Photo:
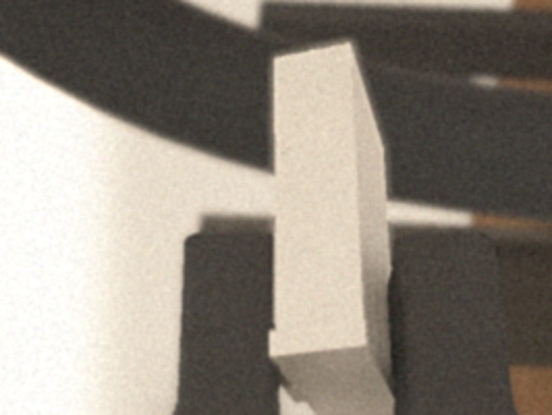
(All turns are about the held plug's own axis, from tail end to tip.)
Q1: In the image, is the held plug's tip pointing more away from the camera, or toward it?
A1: Away

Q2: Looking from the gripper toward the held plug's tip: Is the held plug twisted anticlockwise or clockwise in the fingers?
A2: Anticlockwise
